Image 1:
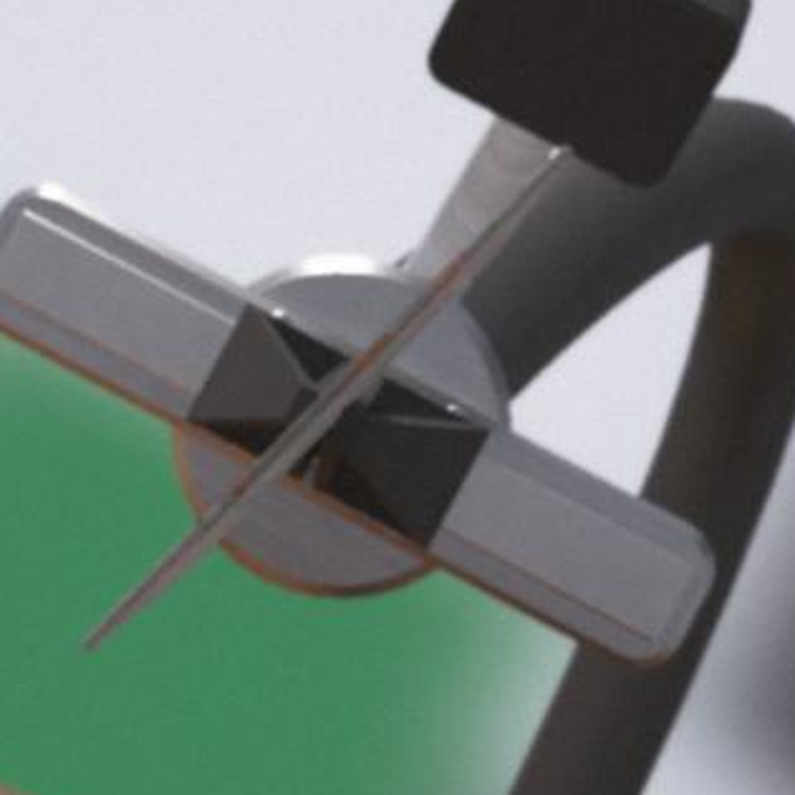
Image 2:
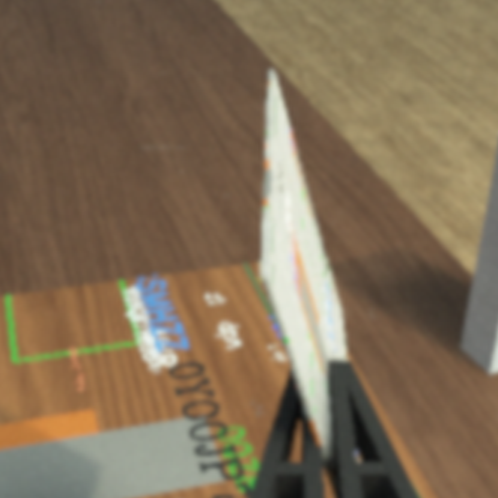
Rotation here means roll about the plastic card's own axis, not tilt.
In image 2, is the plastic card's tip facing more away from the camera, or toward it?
Away
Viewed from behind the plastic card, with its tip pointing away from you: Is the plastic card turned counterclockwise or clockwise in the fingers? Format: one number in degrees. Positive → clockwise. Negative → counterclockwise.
-16
